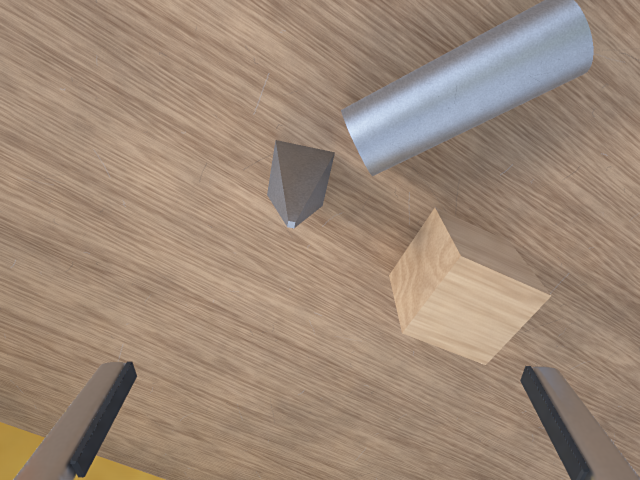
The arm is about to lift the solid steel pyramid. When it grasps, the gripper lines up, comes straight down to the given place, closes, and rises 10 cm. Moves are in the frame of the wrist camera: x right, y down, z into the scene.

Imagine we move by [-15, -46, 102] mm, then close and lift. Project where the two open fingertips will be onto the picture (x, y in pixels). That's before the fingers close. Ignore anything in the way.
[199, 209] and [386, 209]

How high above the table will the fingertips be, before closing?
71 mm

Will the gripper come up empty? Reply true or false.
true

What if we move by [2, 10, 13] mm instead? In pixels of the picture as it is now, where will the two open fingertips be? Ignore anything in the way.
[165, 388] and [507, 392]

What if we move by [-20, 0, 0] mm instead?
[50, 368] and [435, 372]

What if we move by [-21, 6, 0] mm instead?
[46, 392] and [431, 397]

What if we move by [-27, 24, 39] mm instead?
[107, 403] and [382, 406]

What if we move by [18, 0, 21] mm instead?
[230, 345] and [548, 348]

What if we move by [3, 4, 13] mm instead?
[169, 366] and [509, 370]
